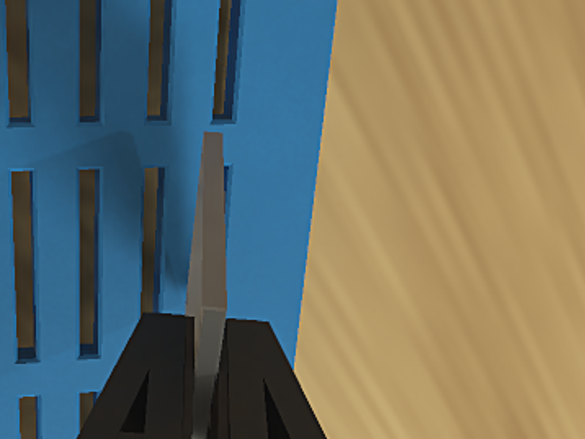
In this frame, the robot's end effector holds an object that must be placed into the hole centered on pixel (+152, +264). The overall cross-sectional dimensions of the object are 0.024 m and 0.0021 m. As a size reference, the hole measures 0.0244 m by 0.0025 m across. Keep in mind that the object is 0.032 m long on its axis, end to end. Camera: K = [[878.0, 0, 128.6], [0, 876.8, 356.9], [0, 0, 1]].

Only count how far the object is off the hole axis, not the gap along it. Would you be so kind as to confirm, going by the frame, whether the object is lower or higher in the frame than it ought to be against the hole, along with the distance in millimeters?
Higher, 6 mm

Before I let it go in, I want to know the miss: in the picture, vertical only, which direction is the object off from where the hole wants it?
Up

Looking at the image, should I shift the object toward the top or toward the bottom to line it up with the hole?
Shift it toward the bottom of the image.

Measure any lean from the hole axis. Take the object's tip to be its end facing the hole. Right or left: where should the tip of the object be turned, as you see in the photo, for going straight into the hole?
left

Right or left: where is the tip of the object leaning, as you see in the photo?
right

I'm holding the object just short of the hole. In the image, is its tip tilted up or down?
Up

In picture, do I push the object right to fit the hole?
No

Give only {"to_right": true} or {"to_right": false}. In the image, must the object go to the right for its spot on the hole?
{"to_right": false}
